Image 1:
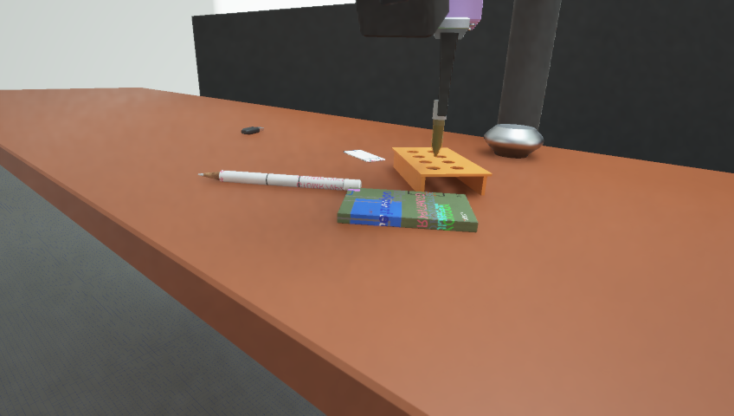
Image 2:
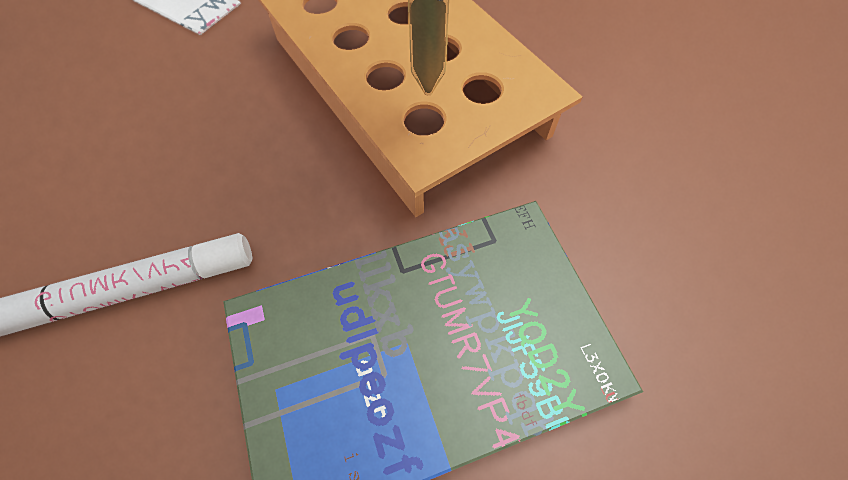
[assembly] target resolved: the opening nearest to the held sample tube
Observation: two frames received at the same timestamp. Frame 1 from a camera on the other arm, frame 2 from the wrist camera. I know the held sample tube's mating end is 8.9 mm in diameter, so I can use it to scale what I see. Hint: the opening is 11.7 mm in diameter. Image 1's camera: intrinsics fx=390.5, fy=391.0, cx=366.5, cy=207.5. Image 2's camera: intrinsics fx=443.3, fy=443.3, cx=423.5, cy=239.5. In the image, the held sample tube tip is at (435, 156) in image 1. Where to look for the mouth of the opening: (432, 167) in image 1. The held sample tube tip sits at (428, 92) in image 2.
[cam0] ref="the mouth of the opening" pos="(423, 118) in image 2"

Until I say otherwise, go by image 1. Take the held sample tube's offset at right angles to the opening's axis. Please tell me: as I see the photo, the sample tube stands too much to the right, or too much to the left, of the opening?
Too much to the right
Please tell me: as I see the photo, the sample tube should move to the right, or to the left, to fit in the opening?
To the left
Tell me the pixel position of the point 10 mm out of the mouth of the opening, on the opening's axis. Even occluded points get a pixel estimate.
(434, 155)
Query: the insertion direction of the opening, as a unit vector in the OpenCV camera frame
[-0.04, 0.94, 0.34]
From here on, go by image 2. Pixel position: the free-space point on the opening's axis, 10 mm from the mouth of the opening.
(423, 91)
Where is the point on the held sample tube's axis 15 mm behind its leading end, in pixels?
(428, 44)
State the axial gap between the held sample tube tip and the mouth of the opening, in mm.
9.4
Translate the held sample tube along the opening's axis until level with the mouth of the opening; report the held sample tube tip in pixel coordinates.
(428, 117)
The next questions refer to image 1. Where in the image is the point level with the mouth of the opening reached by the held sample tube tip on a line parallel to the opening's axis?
(434, 167)
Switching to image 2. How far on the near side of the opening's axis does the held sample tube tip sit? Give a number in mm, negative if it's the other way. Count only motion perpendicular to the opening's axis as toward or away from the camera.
-0.3
